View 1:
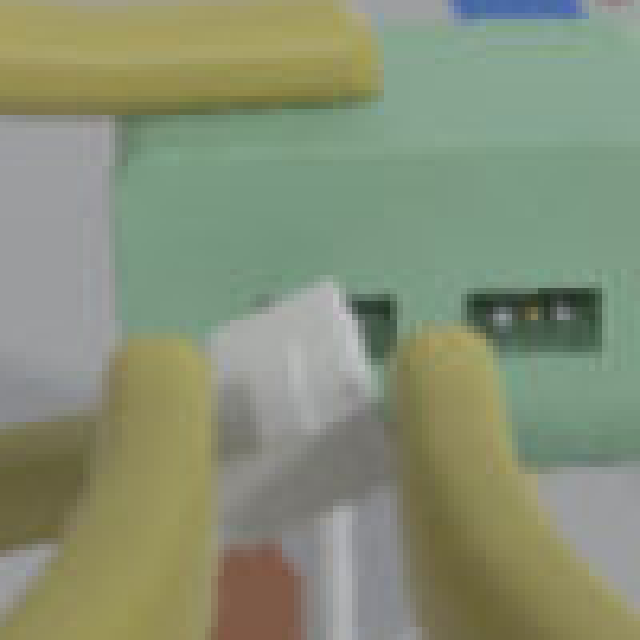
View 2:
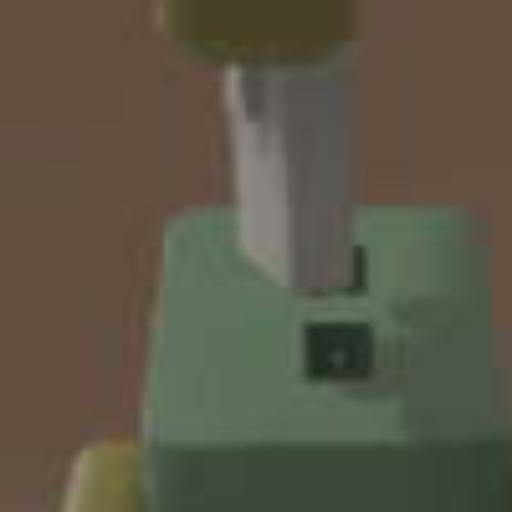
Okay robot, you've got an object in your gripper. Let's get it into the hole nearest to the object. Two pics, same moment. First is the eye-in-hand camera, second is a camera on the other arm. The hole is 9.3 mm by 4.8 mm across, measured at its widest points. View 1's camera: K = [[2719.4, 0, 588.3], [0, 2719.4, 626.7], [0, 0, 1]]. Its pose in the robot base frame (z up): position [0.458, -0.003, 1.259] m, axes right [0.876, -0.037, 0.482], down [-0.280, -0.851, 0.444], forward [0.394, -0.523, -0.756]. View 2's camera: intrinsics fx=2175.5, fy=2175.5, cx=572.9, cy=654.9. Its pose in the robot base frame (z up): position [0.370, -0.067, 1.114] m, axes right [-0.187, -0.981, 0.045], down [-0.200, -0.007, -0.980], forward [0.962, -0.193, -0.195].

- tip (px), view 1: (282, 334)
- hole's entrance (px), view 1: (326, 332)
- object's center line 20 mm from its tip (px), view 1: (304, 459)
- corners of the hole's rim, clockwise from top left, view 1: (254, 301), (395, 295), (397, 362), (258, 369)
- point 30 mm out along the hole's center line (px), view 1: (352, 519)
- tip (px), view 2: (296, 269)
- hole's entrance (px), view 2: (339, 350)
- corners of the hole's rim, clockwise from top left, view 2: (303, 322), (372, 321), (376, 379), (303, 380)
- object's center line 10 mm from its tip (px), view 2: (291, 117)
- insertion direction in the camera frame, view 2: [-0.04, 0.84, 0.54]
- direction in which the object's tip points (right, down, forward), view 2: [-0.03, 0.86, 0.51]
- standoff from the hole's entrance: 7.1 mm
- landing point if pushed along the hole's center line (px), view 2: (299, 370)
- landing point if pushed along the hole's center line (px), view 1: (279, 296)
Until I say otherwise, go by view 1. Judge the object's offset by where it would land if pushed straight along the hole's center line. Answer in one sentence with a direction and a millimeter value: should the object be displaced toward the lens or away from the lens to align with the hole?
It should be displaced 2.8 mm away from the lens.
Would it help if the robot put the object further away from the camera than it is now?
Yes
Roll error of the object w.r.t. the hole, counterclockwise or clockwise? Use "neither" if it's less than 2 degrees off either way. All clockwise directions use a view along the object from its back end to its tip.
counterclockwise
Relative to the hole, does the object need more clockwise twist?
Yes.
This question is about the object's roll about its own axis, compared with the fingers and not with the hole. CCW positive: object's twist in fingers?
+22.8°
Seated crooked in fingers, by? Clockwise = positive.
-22.8°
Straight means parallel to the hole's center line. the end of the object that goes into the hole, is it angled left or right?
left
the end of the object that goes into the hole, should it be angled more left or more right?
right
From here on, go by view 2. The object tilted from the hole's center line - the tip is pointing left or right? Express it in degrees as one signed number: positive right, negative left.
-0.1
